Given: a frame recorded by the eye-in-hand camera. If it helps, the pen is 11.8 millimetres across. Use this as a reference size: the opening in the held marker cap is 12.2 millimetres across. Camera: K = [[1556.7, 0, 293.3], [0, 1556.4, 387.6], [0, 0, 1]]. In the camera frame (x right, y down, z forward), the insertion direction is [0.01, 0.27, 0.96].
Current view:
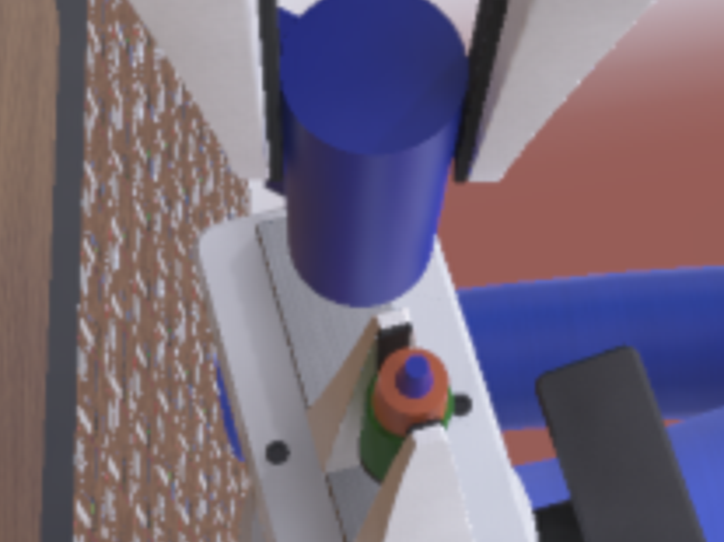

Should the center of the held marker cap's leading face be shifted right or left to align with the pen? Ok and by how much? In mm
Right, 9 mm
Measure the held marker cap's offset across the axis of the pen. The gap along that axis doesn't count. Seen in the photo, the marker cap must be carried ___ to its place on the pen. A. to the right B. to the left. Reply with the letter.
A
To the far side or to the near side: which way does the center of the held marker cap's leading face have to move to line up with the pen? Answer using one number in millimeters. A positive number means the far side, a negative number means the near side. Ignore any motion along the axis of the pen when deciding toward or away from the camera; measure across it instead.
5
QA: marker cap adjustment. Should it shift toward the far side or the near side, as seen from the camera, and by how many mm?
Far side, 5 mm
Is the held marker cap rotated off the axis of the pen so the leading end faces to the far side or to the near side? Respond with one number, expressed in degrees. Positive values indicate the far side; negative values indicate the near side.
0
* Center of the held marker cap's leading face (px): (360, 239)
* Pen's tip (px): (417, 365)
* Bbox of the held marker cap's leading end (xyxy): [287, 172, 433, 308]
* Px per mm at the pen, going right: 6.8
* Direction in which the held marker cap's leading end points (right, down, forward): [0.01, 0.27, 0.96]
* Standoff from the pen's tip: 61 mm
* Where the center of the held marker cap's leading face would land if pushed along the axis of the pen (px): (348, 390)
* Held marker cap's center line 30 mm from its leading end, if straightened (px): (370, 118)
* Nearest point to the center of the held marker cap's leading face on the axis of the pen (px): (452, 207)
